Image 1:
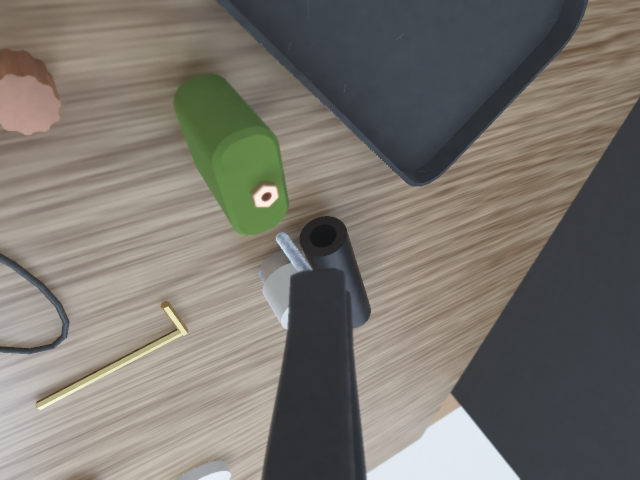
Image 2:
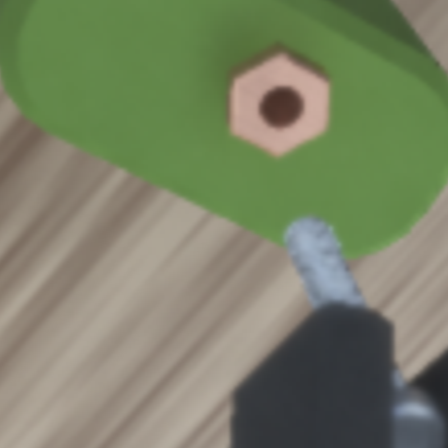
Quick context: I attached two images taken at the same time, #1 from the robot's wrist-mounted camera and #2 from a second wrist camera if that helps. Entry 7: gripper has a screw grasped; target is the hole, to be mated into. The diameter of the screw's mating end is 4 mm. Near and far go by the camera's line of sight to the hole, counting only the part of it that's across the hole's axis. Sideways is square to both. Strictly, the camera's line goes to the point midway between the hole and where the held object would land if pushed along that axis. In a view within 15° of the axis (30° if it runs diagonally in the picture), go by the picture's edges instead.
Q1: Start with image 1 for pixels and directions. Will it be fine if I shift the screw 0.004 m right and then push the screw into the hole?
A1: Yes. It's already straight, so go ahead.
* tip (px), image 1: (280, 236)
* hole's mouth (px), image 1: (266, 196)
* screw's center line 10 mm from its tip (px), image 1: (295, 256)
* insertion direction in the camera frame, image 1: [-0.50, -0.63, 0.59]
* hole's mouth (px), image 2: (281, 107)
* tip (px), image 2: (307, 236)
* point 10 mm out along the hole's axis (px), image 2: (304, 152)
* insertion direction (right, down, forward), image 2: [-0.25, -0.42, 0.87]
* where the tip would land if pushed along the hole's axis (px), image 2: (265, 144)
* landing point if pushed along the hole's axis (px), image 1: (257, 202)
